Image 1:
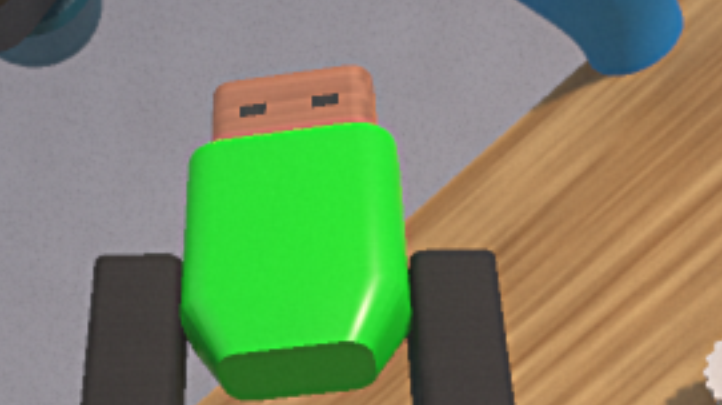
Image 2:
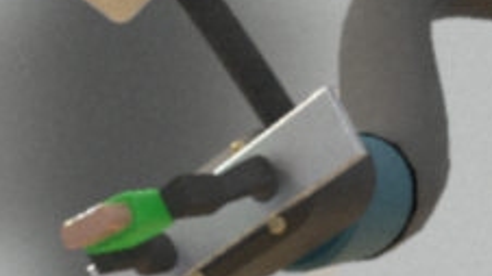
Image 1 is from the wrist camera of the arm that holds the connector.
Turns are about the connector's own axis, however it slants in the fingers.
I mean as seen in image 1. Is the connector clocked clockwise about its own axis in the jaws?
no

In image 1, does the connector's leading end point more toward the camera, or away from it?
away
